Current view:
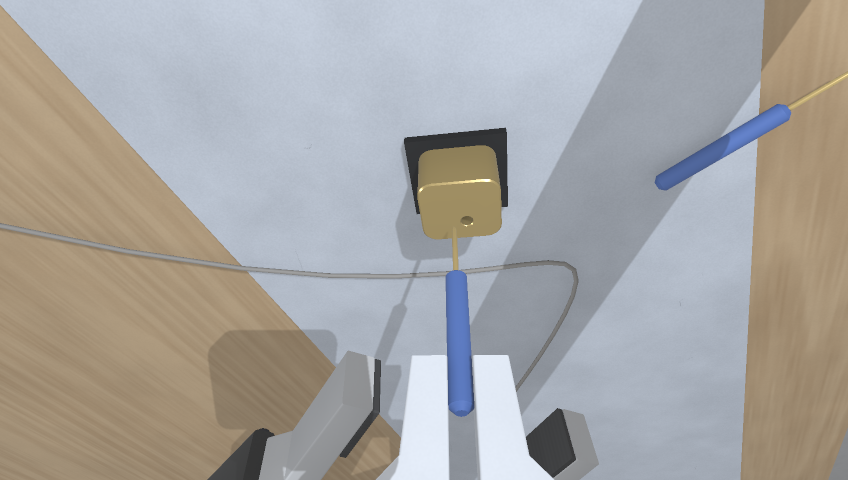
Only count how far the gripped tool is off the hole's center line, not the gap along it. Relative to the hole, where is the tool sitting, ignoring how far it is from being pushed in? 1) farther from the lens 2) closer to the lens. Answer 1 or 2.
2
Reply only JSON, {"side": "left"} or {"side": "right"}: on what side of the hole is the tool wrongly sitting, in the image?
{"side": "left"}
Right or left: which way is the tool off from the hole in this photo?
It's off to the left.
